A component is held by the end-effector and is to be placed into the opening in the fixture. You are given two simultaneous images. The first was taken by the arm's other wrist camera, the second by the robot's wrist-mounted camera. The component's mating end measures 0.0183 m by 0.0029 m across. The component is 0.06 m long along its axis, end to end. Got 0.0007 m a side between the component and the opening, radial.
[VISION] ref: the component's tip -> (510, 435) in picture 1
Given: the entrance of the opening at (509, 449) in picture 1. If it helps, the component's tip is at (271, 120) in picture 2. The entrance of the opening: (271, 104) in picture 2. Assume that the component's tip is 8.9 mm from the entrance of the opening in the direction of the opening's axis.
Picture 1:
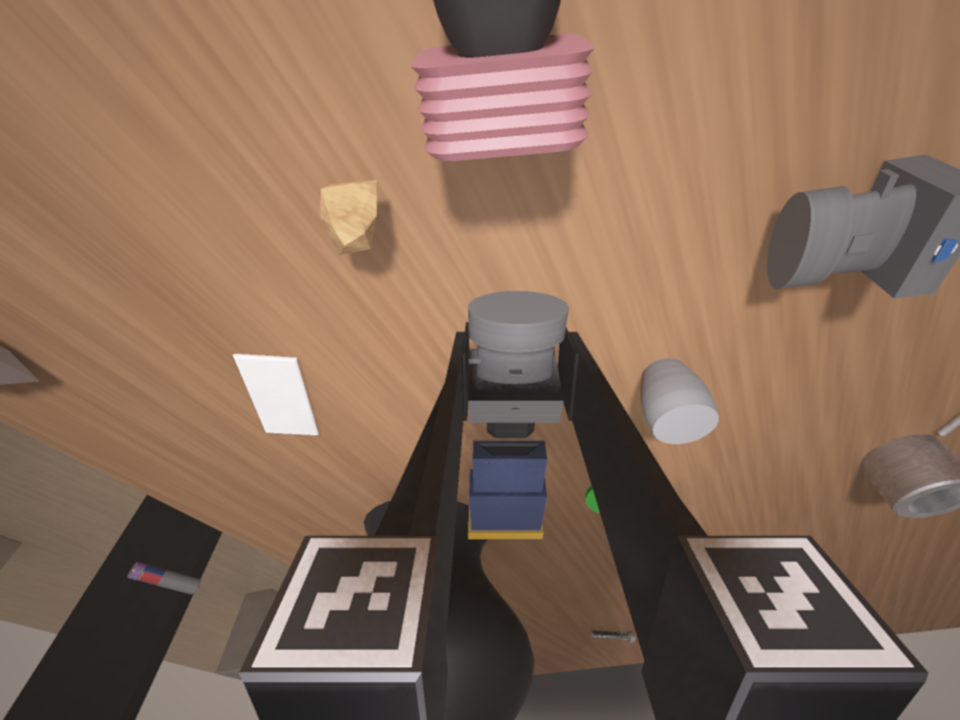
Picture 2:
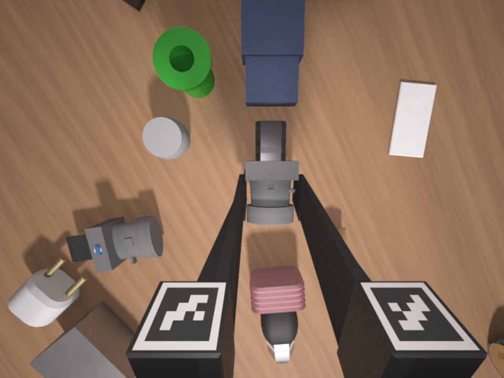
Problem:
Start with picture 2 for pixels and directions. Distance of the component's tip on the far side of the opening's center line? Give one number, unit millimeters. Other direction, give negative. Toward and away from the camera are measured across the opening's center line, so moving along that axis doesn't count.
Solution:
0.0

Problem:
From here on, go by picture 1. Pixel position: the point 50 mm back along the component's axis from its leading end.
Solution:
(516, 334)

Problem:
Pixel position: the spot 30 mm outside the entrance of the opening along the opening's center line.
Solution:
(512, 398)

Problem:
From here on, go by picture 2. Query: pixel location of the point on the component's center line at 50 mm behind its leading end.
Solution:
(270, 204)

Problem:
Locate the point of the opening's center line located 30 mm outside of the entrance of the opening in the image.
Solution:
(270, 157)

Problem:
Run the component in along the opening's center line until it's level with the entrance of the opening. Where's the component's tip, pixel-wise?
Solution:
(271, 104)

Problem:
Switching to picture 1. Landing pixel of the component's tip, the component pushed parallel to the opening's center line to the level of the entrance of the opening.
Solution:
(509, 449)

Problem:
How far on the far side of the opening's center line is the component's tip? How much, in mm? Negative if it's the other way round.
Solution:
0.0

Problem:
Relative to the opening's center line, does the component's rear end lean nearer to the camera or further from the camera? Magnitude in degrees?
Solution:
0°
